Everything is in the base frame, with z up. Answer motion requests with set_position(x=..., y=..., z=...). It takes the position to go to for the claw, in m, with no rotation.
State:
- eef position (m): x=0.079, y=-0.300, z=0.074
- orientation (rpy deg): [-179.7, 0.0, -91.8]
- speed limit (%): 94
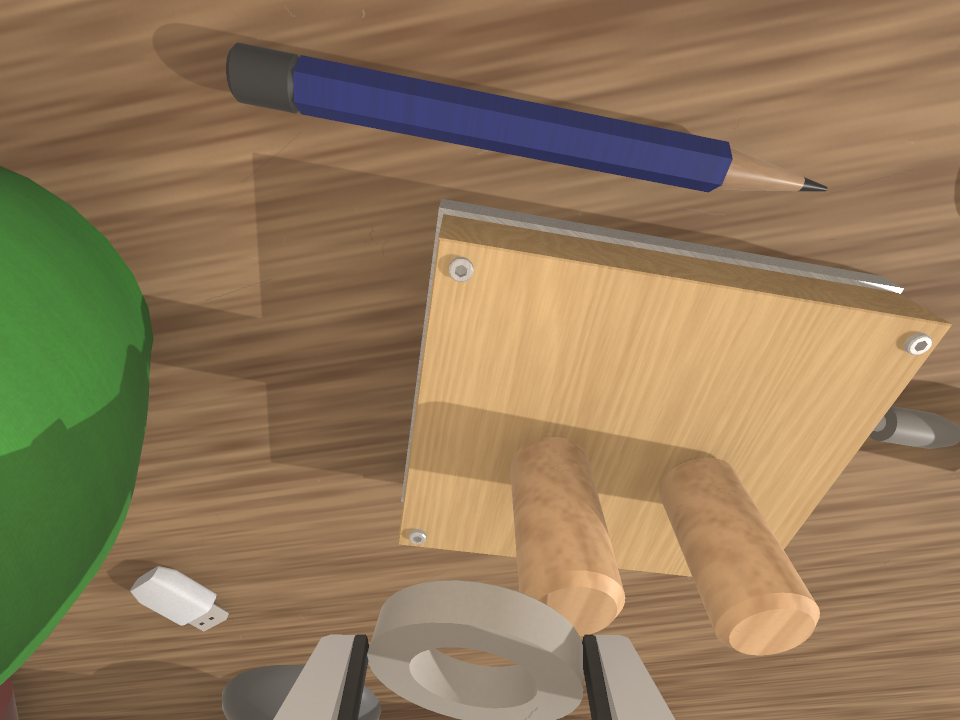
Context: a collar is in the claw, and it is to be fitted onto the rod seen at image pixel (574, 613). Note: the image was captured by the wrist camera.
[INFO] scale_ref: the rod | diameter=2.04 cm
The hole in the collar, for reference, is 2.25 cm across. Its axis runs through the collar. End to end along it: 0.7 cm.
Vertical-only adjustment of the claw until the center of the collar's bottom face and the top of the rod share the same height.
set_position(x=0.079, y=-0.300, z=0.070)

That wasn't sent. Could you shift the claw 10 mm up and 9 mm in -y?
set_position(x=0.079, y=-0.309, z=0.084)
